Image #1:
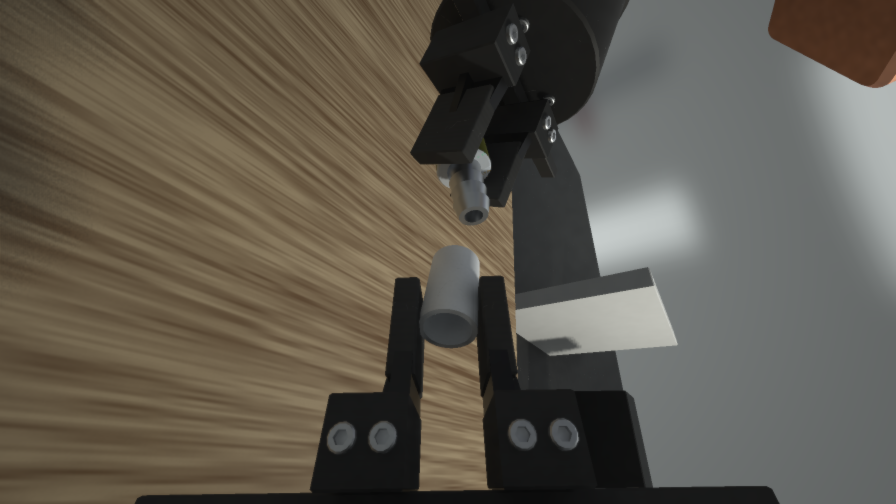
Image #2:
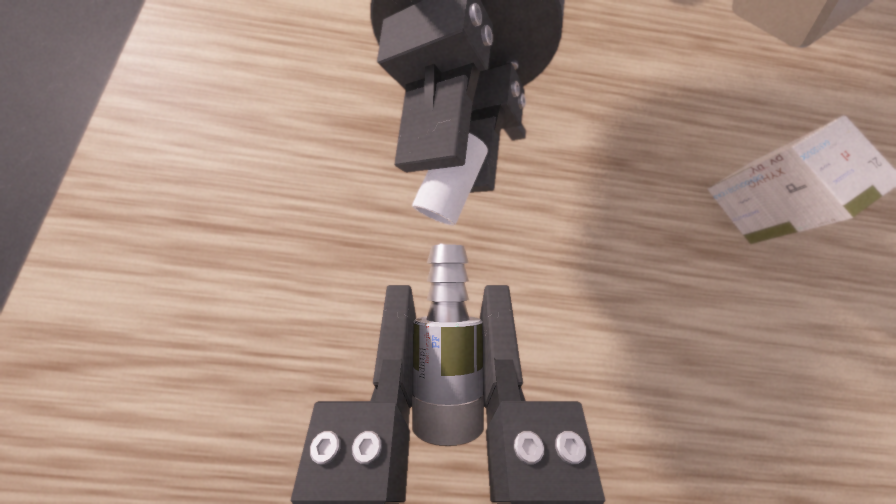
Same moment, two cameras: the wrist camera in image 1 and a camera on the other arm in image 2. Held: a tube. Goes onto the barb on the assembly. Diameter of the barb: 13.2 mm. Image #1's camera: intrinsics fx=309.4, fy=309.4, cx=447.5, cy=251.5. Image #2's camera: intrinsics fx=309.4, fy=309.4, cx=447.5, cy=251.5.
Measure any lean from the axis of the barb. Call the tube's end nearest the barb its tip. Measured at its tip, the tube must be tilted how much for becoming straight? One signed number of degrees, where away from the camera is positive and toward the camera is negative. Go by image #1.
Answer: -22°
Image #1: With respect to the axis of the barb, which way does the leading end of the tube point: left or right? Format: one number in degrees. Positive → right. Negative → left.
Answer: 9
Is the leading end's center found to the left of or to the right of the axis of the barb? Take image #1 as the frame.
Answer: Left
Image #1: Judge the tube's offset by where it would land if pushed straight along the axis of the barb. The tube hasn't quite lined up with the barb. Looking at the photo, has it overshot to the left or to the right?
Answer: It has overshot to the left.
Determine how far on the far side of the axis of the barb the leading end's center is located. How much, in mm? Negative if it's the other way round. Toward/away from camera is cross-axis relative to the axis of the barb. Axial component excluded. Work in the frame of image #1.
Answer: 9.4
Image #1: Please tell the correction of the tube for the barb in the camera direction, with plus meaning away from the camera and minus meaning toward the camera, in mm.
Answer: -9.4 mm
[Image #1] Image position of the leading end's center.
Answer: [455, 263]
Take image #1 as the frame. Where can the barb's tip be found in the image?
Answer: [473, 216]
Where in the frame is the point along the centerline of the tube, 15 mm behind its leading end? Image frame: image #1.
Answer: [452, 293]
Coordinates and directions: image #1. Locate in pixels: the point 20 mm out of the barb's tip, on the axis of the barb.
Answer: [484, 265]
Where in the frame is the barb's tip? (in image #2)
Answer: [448, 246]
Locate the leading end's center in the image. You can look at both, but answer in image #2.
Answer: [433, 216]
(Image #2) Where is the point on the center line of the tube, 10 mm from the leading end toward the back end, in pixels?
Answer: [445, 190]
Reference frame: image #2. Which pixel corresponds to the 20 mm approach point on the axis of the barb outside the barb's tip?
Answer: [448, 183]
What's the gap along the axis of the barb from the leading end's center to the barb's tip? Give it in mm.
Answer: 11.9 mm
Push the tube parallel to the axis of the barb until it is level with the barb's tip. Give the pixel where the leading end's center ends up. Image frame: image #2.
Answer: [433, 249]
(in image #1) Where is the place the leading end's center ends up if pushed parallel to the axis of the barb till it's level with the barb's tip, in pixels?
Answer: [451, 236]
